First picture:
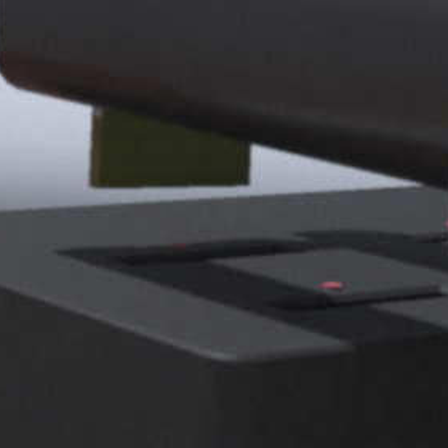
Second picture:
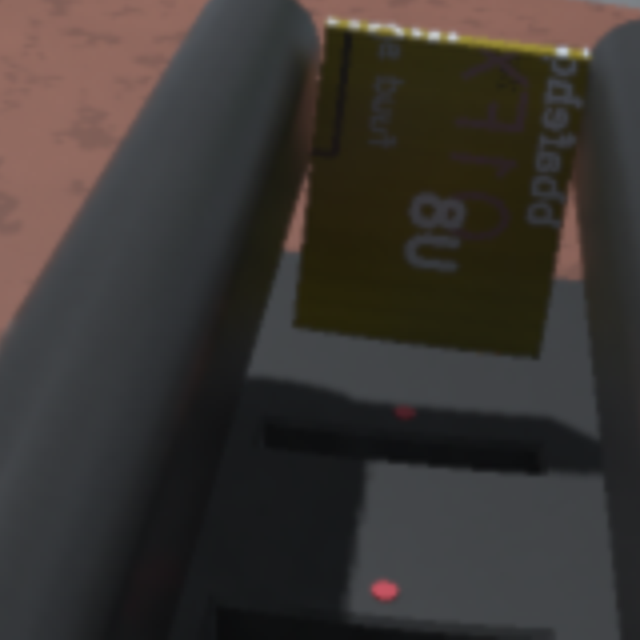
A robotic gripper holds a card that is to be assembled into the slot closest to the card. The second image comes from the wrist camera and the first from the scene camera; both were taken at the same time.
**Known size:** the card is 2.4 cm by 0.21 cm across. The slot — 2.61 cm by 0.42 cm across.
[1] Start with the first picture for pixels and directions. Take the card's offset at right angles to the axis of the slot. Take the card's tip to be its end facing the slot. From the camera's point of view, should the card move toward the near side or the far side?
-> Toward the near side.
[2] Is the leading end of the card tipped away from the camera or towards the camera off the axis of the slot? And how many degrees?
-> 3 degrees towards
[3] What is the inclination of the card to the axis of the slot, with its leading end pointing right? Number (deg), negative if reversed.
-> 0
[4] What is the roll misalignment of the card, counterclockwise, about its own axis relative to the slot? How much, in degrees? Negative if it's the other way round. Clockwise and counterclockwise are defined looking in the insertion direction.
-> 0
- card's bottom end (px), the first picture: (170, 187)
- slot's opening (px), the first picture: (209, 254)
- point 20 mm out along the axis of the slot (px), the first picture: (215, 92)
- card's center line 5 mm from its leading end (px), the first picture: (172, 147)
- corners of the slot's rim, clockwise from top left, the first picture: (112, 258), (279, 245), (302, 251), (134, 264)
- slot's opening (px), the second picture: (400, 447)
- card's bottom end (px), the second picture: (416, 341)
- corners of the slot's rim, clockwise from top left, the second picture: (265, 418), (539, 446), (540, 471), (259, 442)
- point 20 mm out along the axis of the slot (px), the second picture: (419, 270)
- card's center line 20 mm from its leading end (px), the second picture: (442, 158)
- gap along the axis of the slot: 7 mm
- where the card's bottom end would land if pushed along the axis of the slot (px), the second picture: (410, 399)
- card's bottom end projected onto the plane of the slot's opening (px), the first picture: (168, 243)
